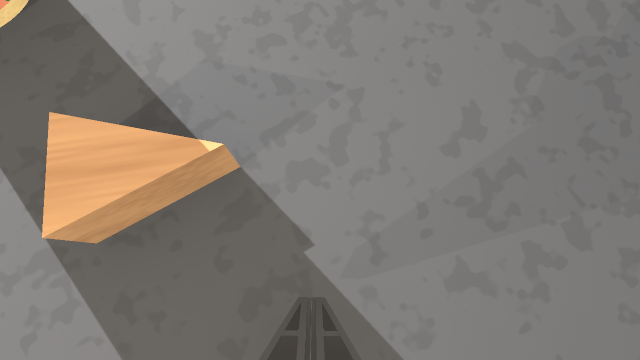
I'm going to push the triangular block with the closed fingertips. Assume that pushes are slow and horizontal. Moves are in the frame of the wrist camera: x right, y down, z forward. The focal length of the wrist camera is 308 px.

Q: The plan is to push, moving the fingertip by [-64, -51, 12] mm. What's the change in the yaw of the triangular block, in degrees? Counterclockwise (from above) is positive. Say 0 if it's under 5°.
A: 42
